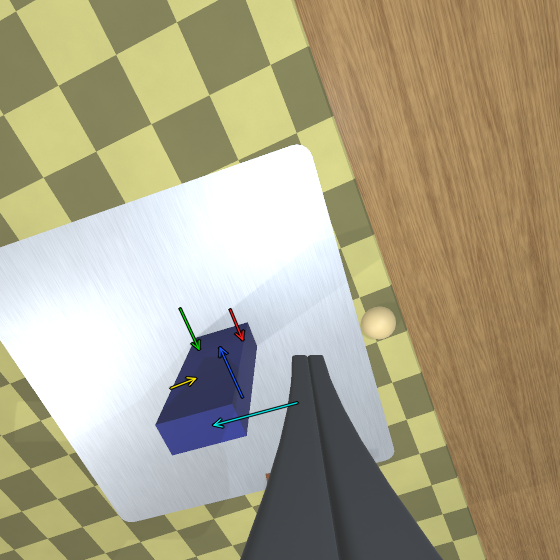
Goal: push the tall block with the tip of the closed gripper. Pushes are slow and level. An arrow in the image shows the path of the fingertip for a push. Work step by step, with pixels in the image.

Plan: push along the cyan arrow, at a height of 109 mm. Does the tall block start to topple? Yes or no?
Center of mass: (216, 377)
Path: (297, 402) to (214, 425)
The push is 109 mm up, and the edge of the base is 26 mm past the center of mass.
Tipping takes table friction over about 0.2, and most tables have more.
Answer: Yes
